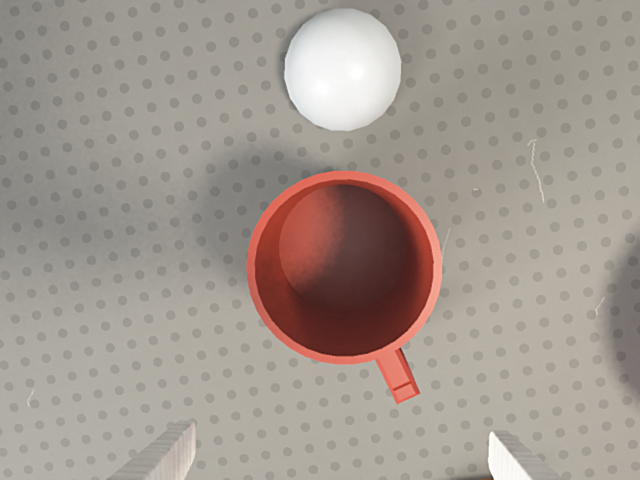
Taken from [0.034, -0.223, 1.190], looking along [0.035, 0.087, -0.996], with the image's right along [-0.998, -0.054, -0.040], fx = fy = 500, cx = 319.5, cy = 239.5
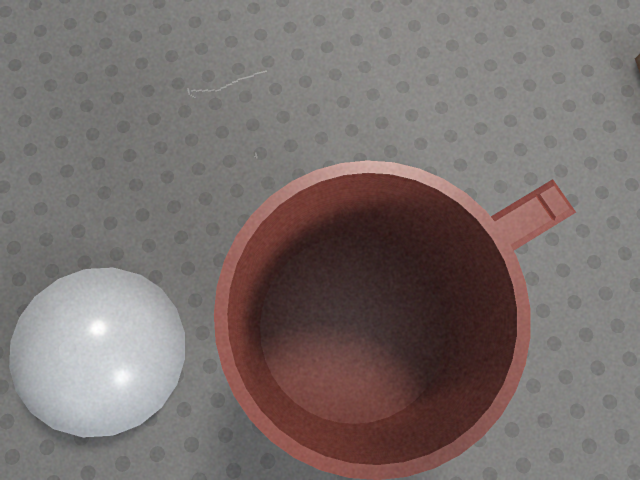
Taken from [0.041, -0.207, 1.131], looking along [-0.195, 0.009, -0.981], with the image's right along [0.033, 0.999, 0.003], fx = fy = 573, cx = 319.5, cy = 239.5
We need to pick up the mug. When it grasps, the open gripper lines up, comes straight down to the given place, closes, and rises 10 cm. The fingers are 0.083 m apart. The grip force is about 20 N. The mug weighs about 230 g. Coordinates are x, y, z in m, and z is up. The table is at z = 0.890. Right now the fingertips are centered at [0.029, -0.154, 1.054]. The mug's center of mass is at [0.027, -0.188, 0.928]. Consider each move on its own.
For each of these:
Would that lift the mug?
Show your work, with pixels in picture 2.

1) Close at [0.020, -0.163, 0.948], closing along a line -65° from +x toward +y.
Open fingertips: [340, 341] and [565, 224]
Their height above the table: 0.058 m
Way in: clear.
The fingers overlap it by 0.032 m from their tips.
Width at the pads: 0.032 m
Once gripped, the pads press on it head-on.
Weight: about 230 g
Center of mass: [373, 313], 0.043 m horizontally from the middle of where it's gripped
The pads can hold that.
Answer: Yes.

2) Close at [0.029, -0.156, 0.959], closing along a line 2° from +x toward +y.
Open fingertips: [470, 175] and [506, 454]
Their height above the table: 0.069 m
Way in: clear.
The fingers overlap it by 0.021 m from their tips.
Width at the pads: 0.039 m
Once gripped, the pads press on it head-on.
Weight: about 230 g
Center of mass: [373, 313], 0.032 m horizontally from the middle of where it's gripped
The pads can hold that.
Answer: Yes.

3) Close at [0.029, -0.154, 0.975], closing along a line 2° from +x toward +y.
Open fingertips: [493, 159] and [536, 466]
Their height above the table: 0.085 m
Way in: clear.
The fingers overlap it by 0.005 m from their tips.
They only catch its edge, so the first finger pushes it aside.
Answer: No.

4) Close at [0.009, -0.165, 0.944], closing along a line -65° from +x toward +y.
Open fingertips: [330, 309] and [549, 197]
Their height above the table: 0.054 m
Way in: clear.
The fingers overlap it by 0.036 m from their tips.
Width at the pads: 0.034 m
Once gripped, the pads press on it about 5° from head-on.
Weight: about 230 g
Center of mass: [373, 313], 0.046 m horizontally from the middle of where it's gripped
The pads can hold that.
Answer: Yes.

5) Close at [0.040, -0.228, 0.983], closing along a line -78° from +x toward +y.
Open fingertips: [72, 396] and [393, 315]
Their height above the table: 0.093 m
Way in: clear.
Between the pads: nothing. They close 0.003 m short of it.
Answer: No.

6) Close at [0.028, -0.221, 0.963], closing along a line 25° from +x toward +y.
Open fingertips: [209, 188] and [336, 443]
Their height above the table: 0.073 m
Way in: a finger hits the mug at [323, 463].
Answer: No.

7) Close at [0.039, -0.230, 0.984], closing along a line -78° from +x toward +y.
Open fingertips: [64, 392] and [387, 310]
Their height above the table: 0.094 m
Way in: clear.
Between the pads: nothing. They close 0.004 m short of it.
Answer: No.
